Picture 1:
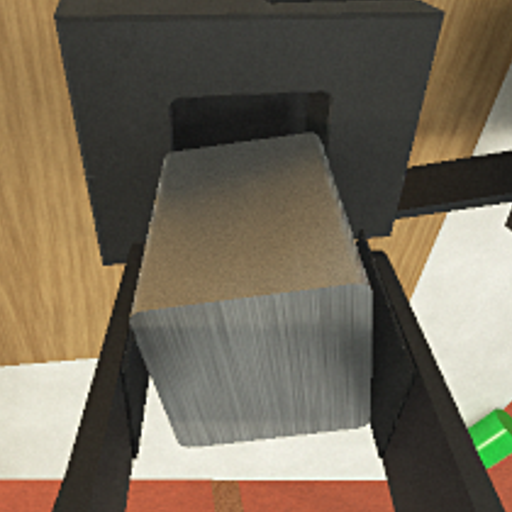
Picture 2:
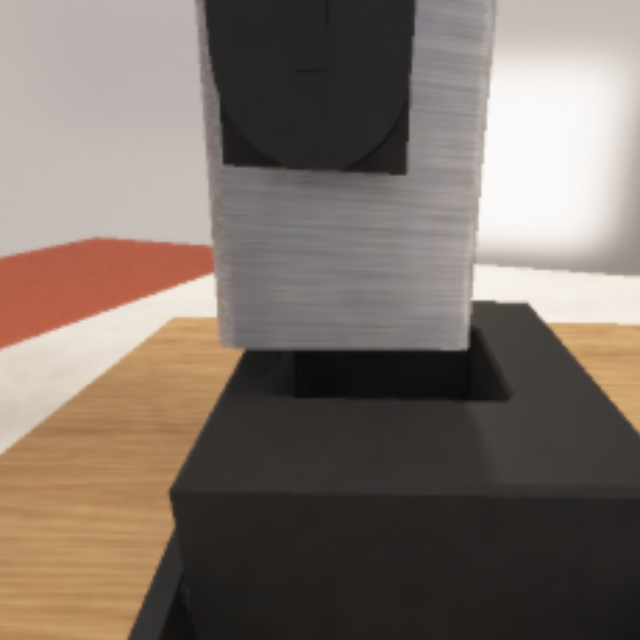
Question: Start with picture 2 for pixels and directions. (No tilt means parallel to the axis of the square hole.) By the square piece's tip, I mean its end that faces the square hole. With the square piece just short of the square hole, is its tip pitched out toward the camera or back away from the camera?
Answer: Out toward the camera
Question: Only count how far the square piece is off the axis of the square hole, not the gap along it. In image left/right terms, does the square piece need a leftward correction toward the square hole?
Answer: No
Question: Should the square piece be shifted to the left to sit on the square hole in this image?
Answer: No
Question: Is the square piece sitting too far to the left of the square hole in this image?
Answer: Yes
